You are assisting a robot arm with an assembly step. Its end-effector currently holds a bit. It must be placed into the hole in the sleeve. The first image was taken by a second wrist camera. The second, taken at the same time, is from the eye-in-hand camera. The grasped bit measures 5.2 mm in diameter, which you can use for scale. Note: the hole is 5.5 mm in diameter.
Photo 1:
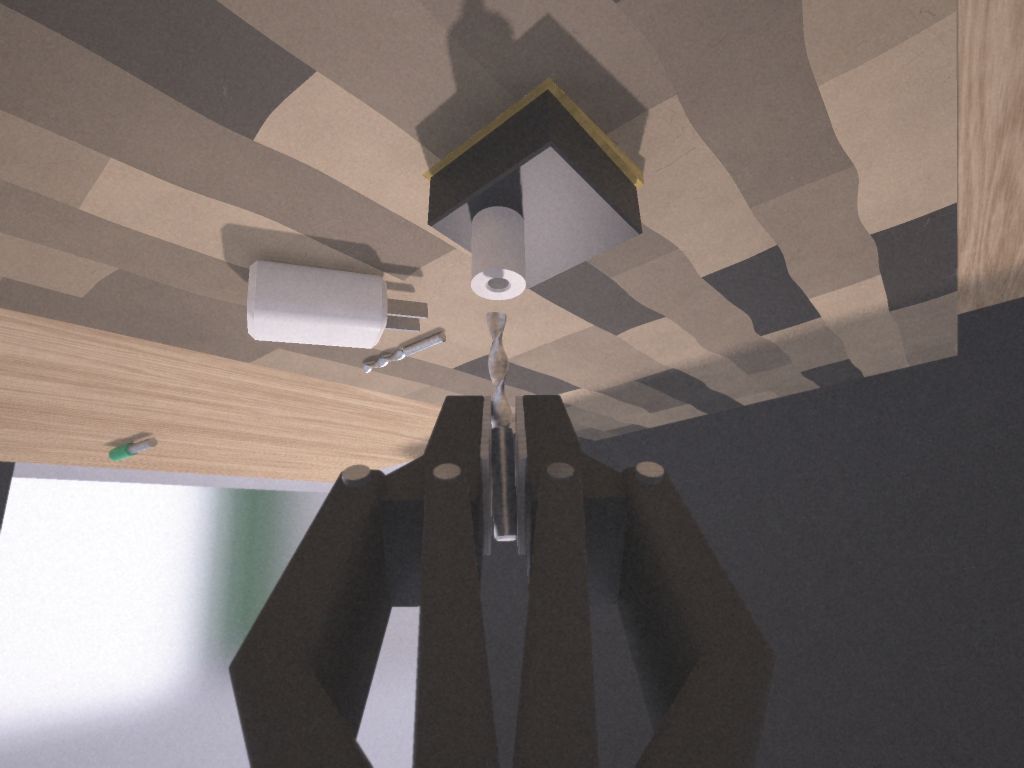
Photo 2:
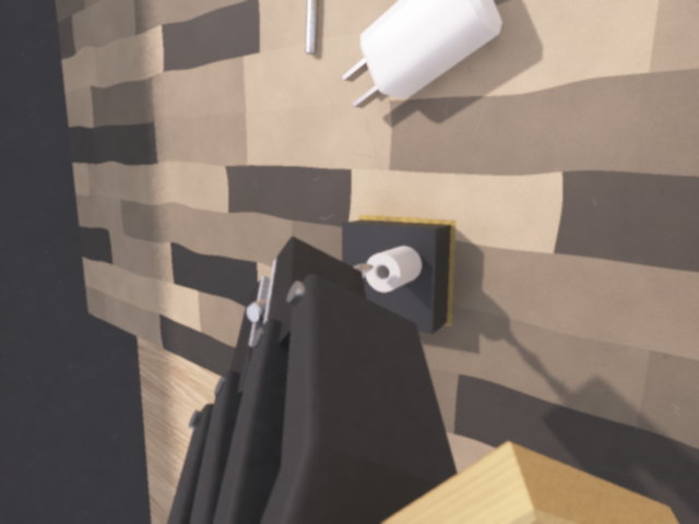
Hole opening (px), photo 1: (498, 285)
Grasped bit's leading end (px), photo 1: (496, 314)
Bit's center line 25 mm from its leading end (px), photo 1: (500, 404)
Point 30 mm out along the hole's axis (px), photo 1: (498, 392)
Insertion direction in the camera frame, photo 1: [-0.01, -0.92, 0.40]
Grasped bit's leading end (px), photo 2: (368, 268)
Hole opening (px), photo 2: (382, 272)
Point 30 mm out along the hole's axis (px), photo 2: (337, 290)
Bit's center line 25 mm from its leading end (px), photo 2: (326, 284)
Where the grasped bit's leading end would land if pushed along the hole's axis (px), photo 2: (377, 265)
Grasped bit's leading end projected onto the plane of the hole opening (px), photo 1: (496, 292)

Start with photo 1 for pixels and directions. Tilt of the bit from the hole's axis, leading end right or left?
Left

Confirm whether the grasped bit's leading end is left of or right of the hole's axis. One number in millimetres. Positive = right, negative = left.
-0.5

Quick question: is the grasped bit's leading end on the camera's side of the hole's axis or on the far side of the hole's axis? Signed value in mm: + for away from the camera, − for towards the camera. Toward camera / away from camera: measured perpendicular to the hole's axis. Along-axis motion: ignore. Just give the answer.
3.2

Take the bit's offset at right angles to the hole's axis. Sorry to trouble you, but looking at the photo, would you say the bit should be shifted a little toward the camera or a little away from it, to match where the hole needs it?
toward

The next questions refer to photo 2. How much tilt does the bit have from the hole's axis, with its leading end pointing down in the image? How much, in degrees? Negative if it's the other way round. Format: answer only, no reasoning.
-0.9
